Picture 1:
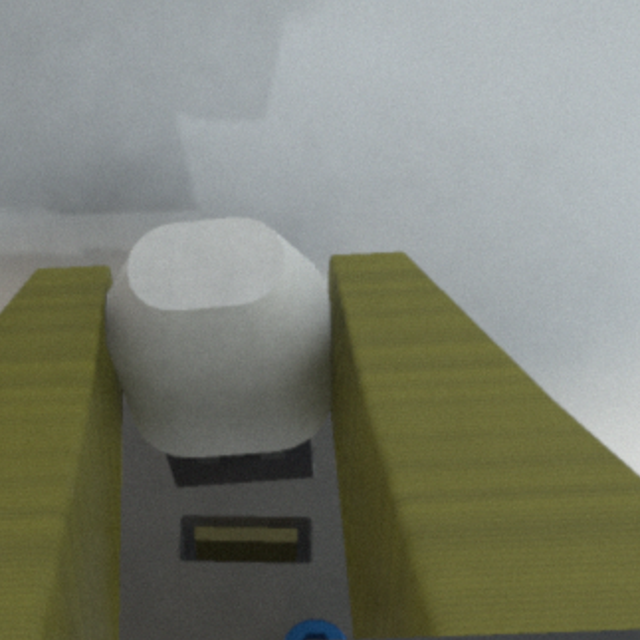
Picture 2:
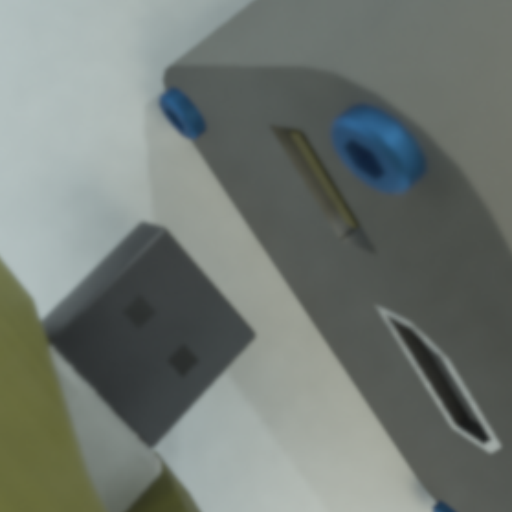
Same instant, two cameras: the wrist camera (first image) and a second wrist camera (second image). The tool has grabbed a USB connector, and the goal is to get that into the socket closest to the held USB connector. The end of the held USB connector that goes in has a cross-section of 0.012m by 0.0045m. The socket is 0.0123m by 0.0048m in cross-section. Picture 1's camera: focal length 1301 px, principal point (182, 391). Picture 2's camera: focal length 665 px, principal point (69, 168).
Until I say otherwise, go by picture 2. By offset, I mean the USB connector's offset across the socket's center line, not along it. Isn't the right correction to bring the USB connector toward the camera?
Yes
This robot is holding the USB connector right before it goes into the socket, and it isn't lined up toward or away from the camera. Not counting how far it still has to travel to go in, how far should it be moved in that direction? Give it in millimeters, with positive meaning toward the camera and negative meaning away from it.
+1.5 mm
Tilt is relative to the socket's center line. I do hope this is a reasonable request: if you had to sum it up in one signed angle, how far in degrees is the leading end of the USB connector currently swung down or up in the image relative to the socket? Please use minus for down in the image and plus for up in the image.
+6°
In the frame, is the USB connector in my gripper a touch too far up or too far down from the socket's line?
up
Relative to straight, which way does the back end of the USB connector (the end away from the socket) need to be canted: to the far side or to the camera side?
Far side
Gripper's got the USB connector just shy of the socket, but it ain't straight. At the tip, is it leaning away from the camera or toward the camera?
Away
